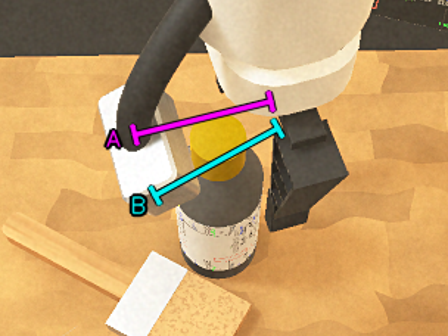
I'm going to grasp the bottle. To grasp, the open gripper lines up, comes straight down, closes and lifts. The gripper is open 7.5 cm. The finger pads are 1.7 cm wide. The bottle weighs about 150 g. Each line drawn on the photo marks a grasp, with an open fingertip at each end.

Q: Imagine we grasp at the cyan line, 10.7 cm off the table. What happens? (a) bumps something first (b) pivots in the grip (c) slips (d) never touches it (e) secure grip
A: e
